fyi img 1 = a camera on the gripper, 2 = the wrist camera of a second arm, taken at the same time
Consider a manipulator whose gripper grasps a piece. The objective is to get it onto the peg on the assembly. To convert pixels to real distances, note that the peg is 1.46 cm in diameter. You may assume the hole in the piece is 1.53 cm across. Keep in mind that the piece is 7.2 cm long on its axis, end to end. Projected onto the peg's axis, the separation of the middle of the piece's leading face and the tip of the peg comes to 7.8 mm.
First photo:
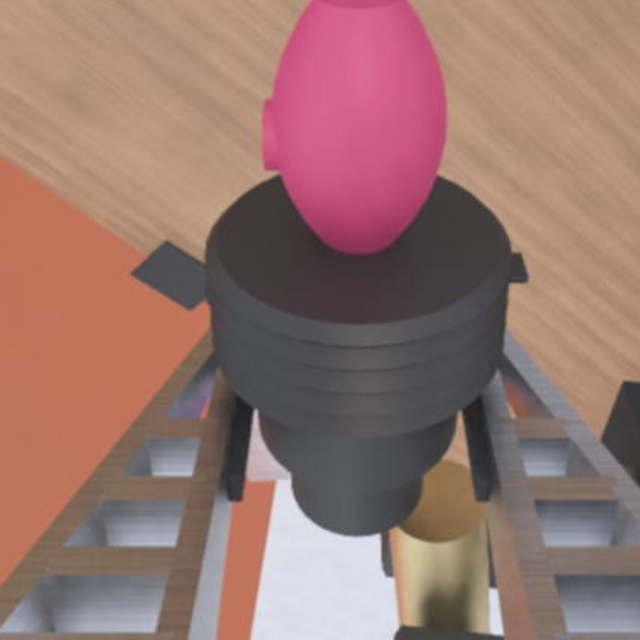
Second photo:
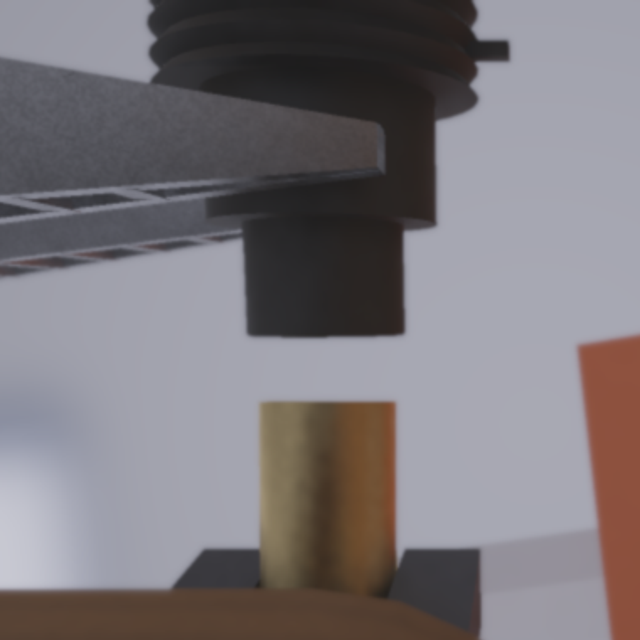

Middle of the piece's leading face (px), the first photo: (357, 479)
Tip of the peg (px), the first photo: (436, 498)
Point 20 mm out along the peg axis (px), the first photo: (429, 396)
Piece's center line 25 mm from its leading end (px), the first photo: (357, 341)
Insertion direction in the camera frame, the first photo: [0.09, 0.90, 0.42]
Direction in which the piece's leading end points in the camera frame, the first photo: [0.00, 0.91, 0.42]
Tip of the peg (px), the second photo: (328, 401)
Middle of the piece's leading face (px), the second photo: (327, 336)
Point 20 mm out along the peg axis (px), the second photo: (326, 216)
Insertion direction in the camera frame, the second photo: [0.00, 1.00, 0.03]
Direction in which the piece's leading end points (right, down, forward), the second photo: [0.00, 0.99, 0.12]
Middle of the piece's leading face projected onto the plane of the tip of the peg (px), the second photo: (328, 400)
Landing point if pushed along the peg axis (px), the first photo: (361, 517)
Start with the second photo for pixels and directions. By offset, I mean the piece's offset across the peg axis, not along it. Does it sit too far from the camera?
Yes.
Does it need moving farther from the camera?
No.
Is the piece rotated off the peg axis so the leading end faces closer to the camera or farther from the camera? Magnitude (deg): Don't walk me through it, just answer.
5° farther
